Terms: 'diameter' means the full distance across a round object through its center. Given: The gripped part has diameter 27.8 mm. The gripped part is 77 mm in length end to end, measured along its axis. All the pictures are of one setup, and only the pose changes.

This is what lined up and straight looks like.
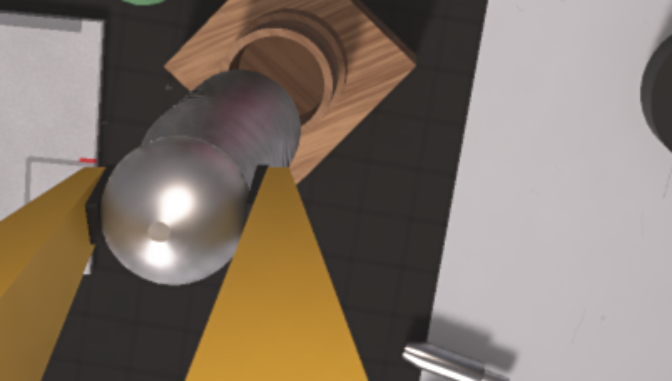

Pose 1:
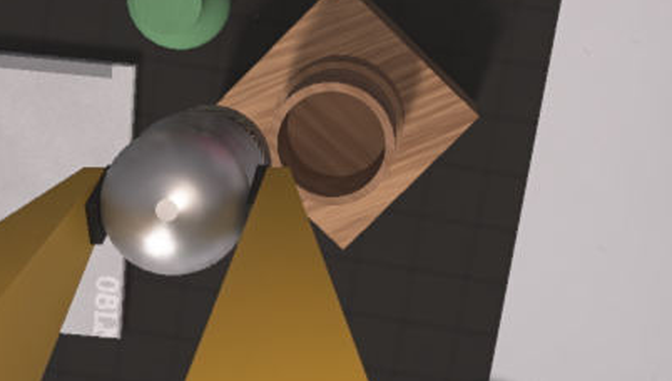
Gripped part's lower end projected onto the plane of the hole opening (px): [233, 136]
